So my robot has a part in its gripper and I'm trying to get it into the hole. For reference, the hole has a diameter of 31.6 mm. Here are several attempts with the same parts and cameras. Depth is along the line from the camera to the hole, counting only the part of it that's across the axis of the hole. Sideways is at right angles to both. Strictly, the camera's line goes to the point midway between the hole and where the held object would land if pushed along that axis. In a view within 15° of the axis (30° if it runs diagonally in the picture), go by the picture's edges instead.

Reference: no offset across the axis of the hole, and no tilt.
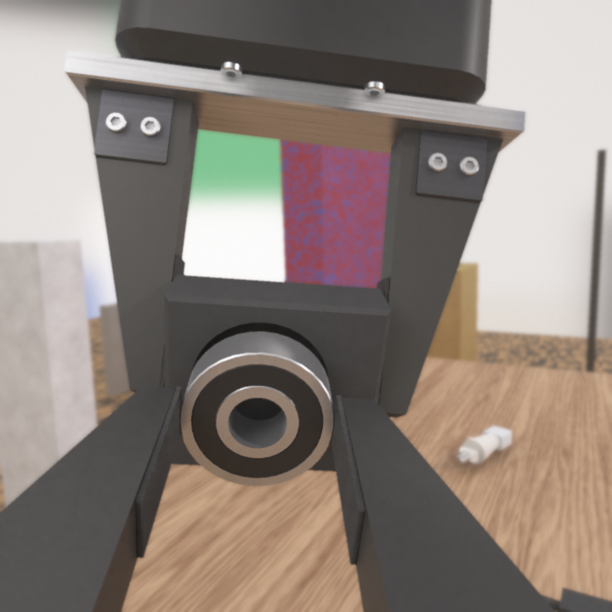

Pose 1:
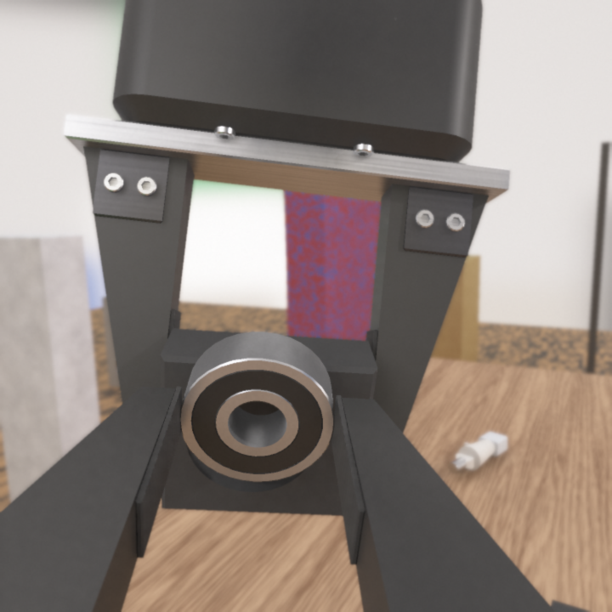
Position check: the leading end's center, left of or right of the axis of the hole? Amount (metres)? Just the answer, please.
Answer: right, 0.0010 m
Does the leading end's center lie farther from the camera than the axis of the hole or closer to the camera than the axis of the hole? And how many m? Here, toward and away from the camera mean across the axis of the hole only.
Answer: closer, 0.0156 m
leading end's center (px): (260, 393)
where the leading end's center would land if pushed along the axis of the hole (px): (261, 381)
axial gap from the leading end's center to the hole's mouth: 0.0053 m

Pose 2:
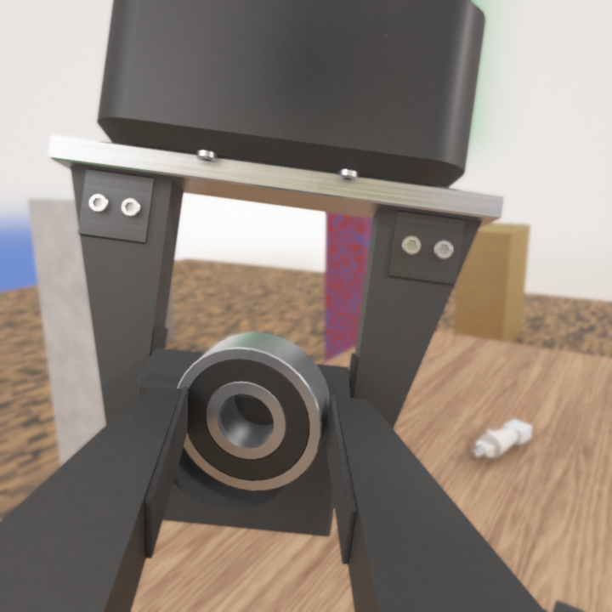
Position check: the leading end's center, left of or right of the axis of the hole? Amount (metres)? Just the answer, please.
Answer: right, 0.0043 m
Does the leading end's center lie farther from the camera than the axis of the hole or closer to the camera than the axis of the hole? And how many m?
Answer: closer, 0.0227 m
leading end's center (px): (260, 400)
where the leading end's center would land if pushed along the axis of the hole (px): (262, 389)
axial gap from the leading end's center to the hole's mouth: 0.0041 m

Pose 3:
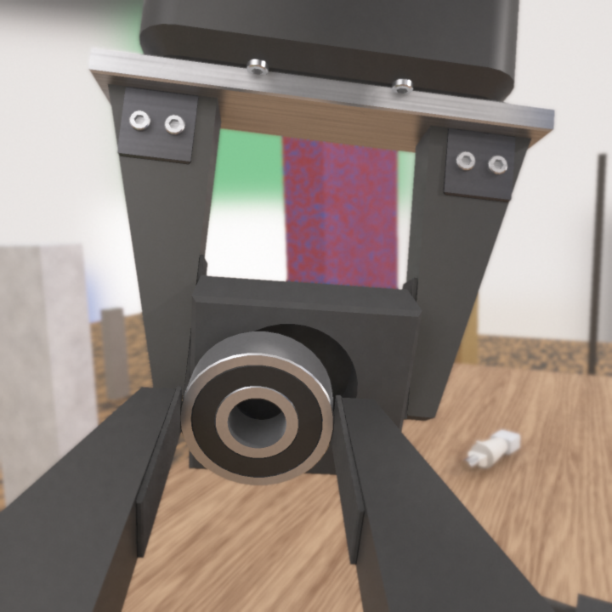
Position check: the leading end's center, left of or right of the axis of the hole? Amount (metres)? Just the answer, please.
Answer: left, 0.0058 m
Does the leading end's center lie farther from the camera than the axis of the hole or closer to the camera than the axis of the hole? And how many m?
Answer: farther, 0.0008 m
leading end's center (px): (260, 396)
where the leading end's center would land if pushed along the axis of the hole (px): (261, 392)
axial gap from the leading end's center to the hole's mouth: 0.0020 m

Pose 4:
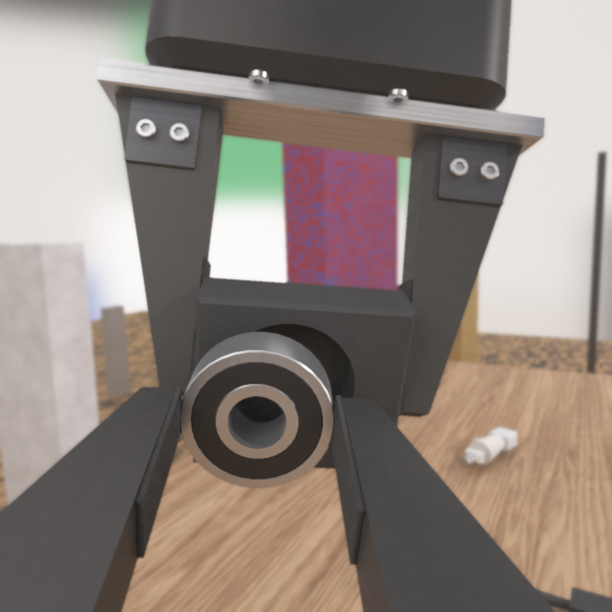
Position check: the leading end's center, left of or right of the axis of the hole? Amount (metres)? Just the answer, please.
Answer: left, 0.0061 m
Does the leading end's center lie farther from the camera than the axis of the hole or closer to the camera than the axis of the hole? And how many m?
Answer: closer, 0.0008 m
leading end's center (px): (260, 398)
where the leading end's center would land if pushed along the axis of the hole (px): (261, 383)
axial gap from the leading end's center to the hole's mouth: 0.0071 m

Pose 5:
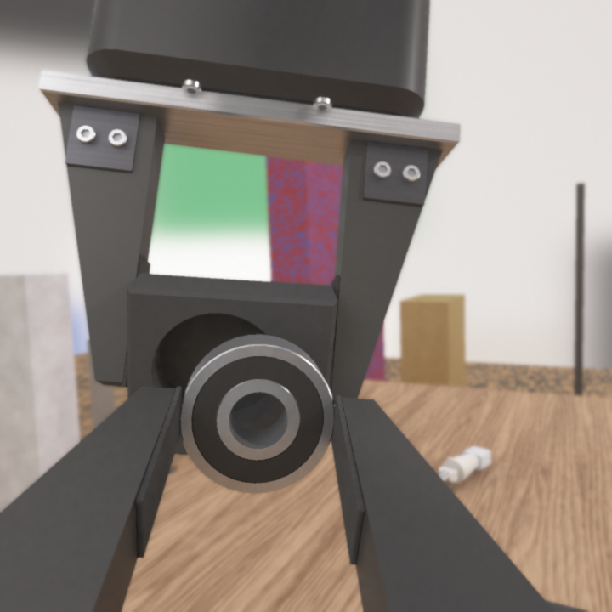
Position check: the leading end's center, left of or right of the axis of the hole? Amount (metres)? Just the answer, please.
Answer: right, 0.0100 m
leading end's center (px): (257, 404)
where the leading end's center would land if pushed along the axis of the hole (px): (258, 377)
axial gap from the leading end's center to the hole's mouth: 0.0143 m

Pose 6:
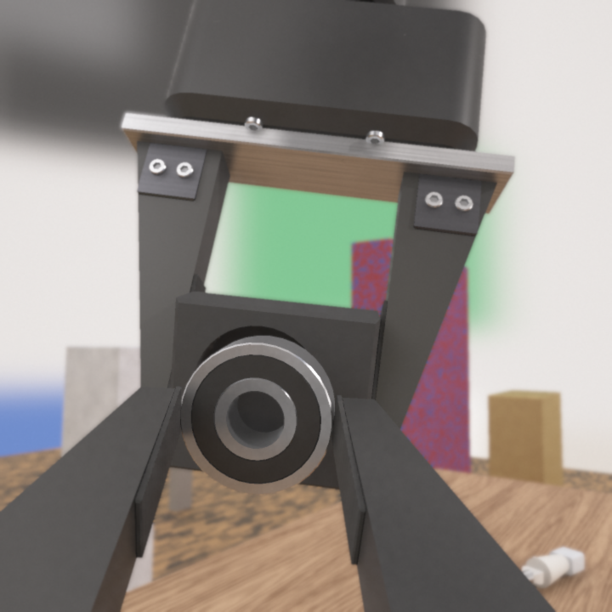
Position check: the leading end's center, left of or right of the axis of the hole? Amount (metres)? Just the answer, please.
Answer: right, 0.0034 m
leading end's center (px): (264, 406)
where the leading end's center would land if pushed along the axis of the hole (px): (272, 391)
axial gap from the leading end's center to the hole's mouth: 0.0118 m
